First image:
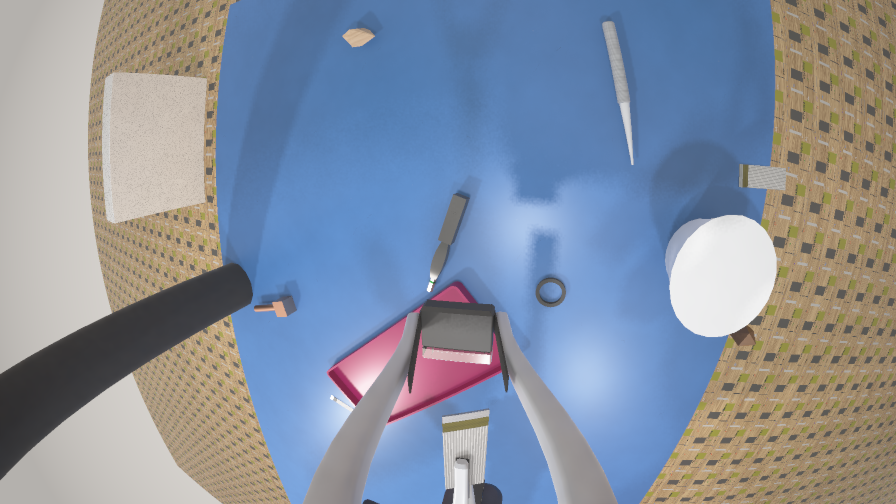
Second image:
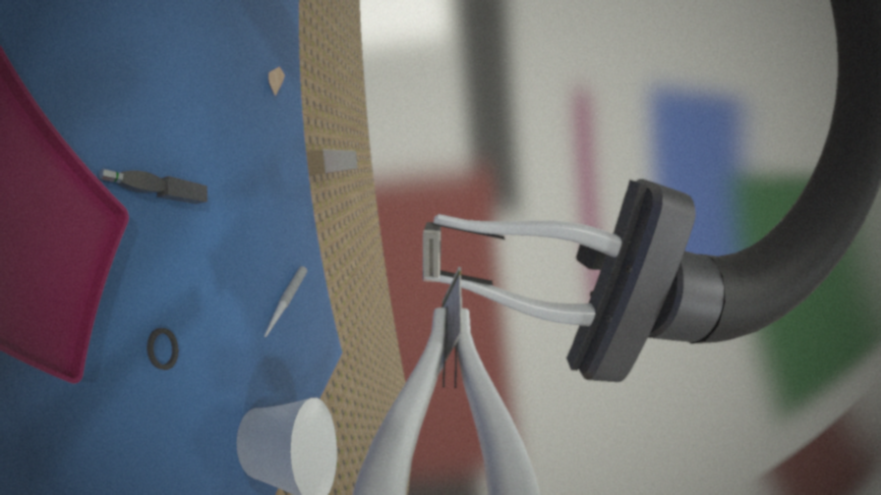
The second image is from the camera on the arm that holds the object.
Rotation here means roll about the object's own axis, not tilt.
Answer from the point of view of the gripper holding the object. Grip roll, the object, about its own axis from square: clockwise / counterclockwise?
clockwise
